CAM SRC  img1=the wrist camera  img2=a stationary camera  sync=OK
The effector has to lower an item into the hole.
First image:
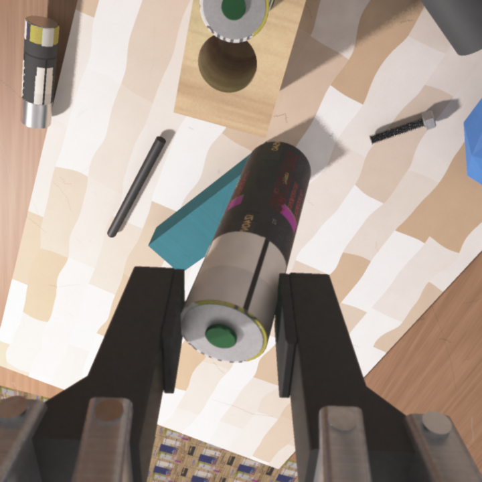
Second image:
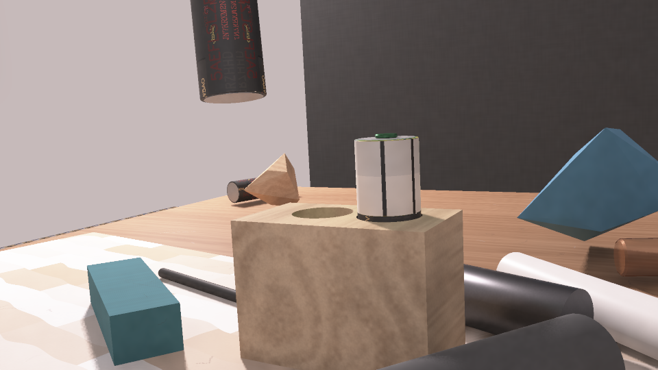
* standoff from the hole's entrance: 41.0 mm
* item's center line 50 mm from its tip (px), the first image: (242, 274)
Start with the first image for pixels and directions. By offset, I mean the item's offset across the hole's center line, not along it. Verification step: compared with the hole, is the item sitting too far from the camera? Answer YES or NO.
YES
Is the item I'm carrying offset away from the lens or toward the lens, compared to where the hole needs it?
It's offset away from the lens.
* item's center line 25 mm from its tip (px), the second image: (226, 20)
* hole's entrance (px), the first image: (227, 63)
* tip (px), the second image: (233, 98)
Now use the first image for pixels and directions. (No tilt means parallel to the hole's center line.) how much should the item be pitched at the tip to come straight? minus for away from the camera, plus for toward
-6.3°
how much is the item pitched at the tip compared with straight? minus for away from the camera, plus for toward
+6.3°
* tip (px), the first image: (278, 169)
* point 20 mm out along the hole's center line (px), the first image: (219, 81)
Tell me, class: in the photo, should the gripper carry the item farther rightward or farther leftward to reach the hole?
It should carry it farther leftward.
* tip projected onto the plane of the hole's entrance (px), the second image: (242, 225)
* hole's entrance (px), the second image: (322, 212)
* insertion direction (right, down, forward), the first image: [0.12, -0.57, 0.81]
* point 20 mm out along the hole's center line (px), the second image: (319, 156)
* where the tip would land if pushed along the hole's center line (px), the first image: (285, 120)
